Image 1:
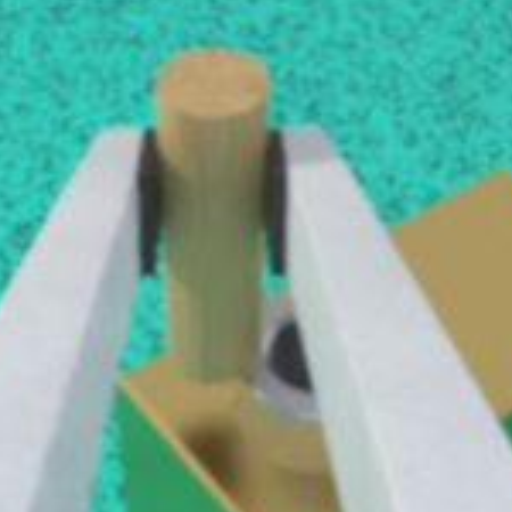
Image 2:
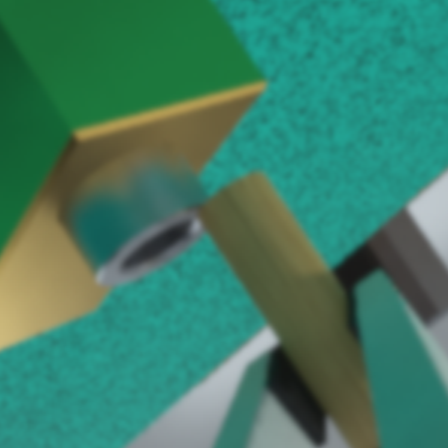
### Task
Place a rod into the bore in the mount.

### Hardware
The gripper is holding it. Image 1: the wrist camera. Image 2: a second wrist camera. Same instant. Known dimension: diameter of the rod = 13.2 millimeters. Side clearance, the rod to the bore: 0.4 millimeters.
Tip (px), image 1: (213, 347)
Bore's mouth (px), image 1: (318, 350)
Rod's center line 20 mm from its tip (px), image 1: (213, 246)
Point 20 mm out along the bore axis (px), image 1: (326, 249)
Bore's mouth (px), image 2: (160, 247)
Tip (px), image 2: (231, 196)
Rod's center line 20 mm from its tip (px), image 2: (299, 297)
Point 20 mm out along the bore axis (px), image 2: (226, 348)
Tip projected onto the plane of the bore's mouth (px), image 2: (230, 195)
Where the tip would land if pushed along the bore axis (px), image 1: (213, 348)
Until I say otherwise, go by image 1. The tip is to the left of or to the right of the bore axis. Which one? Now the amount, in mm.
15 mm left
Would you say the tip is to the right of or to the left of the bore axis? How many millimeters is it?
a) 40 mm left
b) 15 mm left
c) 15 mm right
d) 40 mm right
b
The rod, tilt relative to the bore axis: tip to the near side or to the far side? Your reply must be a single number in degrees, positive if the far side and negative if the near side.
0
